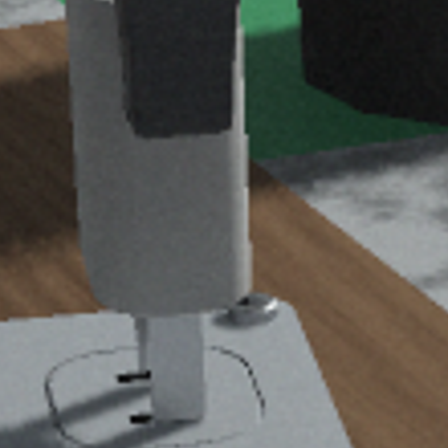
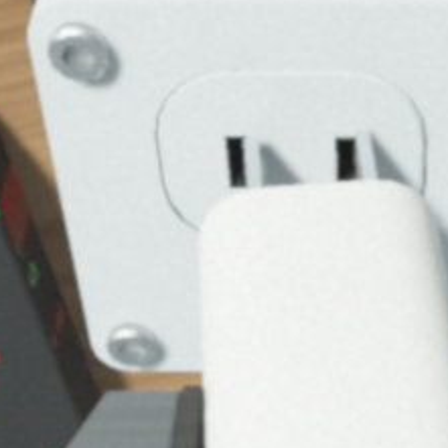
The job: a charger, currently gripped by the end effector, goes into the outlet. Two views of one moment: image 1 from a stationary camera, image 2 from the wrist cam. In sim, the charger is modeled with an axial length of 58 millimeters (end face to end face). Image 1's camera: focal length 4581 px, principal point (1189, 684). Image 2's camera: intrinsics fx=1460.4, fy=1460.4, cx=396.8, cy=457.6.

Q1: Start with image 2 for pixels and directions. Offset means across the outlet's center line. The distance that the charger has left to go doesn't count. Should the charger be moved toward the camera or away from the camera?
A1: away from the camera
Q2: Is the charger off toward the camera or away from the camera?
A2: toward the camera
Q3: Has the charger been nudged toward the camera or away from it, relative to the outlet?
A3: Toward it
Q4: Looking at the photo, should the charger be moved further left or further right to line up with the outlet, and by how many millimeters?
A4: Further left, 1.6 mm
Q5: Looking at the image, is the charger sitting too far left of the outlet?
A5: No
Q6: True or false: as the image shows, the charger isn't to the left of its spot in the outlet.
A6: True
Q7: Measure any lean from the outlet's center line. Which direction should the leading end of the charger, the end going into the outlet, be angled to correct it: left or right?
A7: right
